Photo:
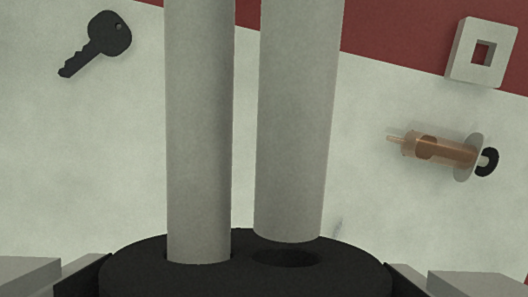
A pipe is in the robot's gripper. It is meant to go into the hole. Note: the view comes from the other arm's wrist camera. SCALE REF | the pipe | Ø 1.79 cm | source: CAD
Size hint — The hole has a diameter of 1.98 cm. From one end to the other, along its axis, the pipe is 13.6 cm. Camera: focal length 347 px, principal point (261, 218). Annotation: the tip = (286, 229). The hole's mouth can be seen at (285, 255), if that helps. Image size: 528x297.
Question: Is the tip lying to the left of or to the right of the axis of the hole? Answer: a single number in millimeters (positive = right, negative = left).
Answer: -0.1
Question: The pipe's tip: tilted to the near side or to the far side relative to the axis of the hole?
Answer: Far side
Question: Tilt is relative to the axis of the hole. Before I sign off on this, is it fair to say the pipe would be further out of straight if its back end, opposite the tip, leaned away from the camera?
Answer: No
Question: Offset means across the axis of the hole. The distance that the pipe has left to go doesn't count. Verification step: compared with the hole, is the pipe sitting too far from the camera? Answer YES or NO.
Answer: NO
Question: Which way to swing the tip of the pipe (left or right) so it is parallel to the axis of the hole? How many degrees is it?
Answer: Right, 1°
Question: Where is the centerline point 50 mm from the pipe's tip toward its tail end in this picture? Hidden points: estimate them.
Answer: (301, 16)
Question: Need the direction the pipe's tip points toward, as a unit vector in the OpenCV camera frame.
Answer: [-0.04, 0.94, 0.33]
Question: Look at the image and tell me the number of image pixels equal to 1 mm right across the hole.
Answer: 3.5
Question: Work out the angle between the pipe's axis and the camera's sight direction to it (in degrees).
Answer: 69°
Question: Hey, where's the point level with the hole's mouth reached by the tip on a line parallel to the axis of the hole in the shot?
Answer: (284, 262)
